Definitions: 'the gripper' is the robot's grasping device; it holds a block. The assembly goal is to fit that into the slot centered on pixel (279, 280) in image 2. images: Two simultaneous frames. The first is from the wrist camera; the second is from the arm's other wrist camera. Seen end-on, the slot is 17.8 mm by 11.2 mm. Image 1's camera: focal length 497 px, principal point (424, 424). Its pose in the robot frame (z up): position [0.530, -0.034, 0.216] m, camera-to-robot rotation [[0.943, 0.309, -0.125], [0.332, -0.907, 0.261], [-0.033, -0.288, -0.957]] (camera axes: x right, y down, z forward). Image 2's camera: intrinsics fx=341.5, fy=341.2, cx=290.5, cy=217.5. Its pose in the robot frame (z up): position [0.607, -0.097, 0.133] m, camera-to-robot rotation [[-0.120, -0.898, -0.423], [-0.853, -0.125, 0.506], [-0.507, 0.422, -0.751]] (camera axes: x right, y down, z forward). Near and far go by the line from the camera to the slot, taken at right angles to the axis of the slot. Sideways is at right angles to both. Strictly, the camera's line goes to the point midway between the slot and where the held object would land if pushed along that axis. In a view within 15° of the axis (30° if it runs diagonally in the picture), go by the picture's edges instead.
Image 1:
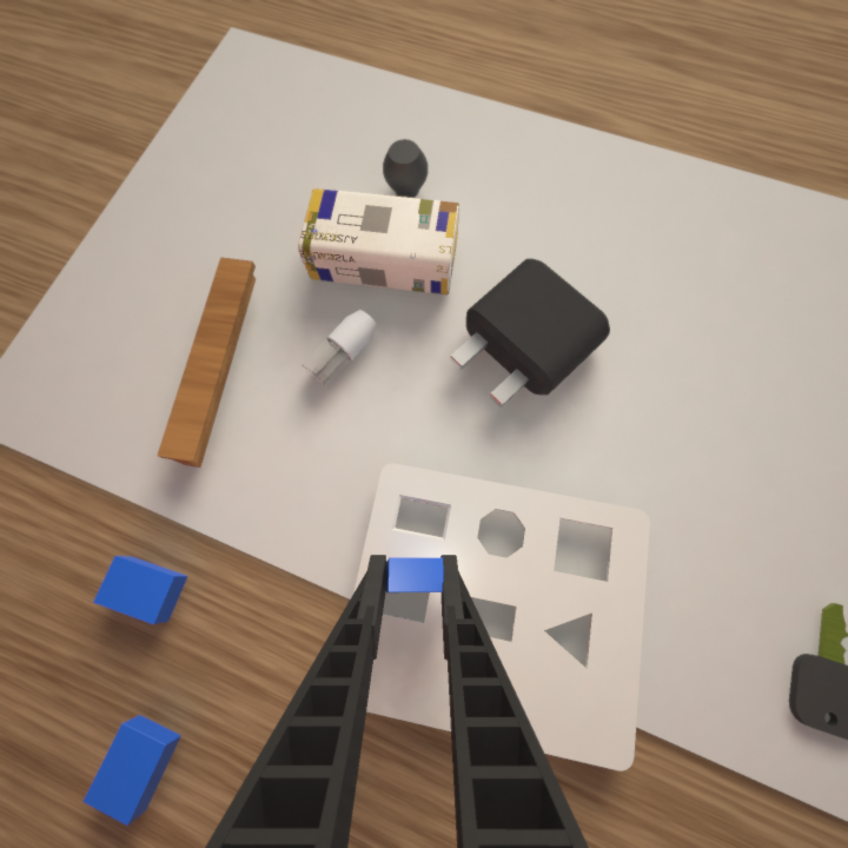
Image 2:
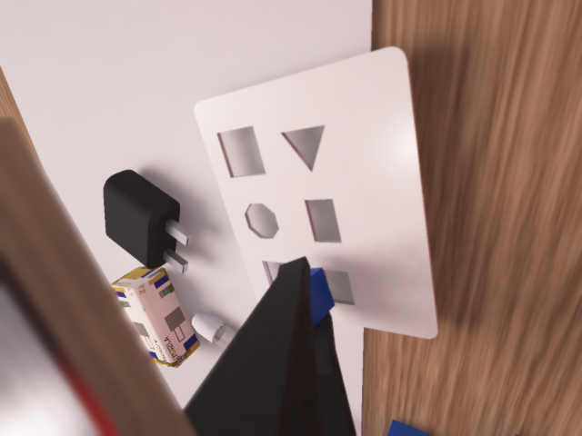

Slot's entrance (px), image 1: (421, 517)
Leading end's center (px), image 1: (410, 577)
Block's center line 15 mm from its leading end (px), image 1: (413, 575)
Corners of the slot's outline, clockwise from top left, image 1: (400, 497), (448, 506), (442, 537), (394, 527)
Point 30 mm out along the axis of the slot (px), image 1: (417, 506)
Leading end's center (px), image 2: (318, 286)
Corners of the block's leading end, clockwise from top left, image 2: (302, 268), (322, 267), (335, 305), (315, 305)
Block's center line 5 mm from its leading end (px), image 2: (312, 292)
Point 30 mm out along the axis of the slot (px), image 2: (237, 324)
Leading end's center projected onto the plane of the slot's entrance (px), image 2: (320, 284)
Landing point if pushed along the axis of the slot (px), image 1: (410, 577)

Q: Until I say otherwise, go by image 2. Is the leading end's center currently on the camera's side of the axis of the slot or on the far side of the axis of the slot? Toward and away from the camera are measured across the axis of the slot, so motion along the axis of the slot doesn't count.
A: Camera's side

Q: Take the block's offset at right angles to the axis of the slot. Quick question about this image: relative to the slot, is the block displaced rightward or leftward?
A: It's displaced rightward.

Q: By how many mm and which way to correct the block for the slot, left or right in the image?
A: 14.6 mm left

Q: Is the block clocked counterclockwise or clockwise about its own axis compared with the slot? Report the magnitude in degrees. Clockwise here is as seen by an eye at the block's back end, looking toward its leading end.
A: 11° counterclockwise

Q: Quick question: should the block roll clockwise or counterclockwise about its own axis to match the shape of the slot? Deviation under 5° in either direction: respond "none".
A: Clockwise

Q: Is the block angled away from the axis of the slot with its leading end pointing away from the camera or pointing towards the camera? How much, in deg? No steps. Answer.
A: 2° away

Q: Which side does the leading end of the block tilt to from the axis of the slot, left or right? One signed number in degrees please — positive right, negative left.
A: +7
